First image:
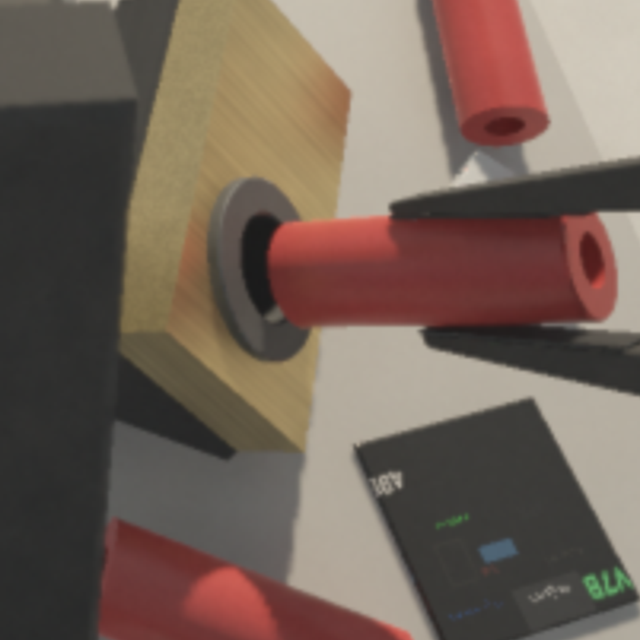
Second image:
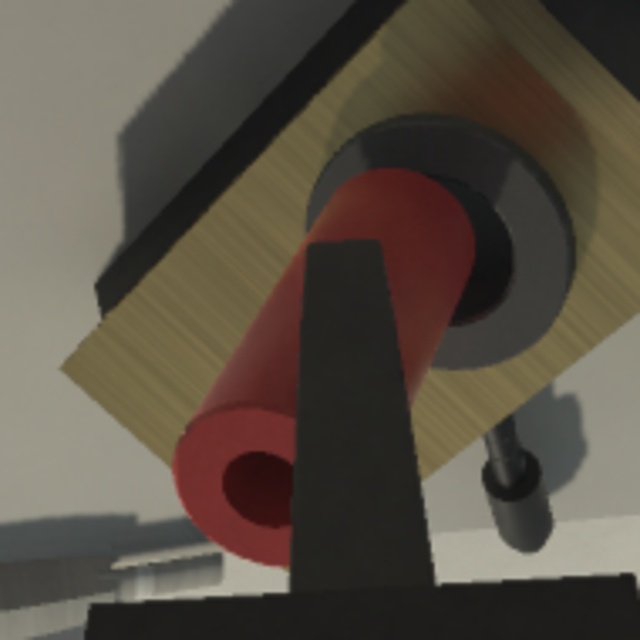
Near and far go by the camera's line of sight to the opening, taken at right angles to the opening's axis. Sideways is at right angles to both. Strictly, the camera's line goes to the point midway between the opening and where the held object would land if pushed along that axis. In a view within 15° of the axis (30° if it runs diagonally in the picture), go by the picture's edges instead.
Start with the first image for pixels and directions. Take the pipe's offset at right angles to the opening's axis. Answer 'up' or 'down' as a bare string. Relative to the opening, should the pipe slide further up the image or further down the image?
up
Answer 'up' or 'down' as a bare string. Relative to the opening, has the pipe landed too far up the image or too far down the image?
down
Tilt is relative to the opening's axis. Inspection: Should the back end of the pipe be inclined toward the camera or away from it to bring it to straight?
The back end should be inclined 3° away from the camera.
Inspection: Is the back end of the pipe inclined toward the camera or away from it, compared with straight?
The back end is inclined 3° toward the camera.
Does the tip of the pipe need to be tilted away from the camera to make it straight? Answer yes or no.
no
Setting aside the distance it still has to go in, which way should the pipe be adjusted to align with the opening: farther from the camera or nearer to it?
Nearer
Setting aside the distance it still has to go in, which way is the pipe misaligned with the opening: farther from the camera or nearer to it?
Farther
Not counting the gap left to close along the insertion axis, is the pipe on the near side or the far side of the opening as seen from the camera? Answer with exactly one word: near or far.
far
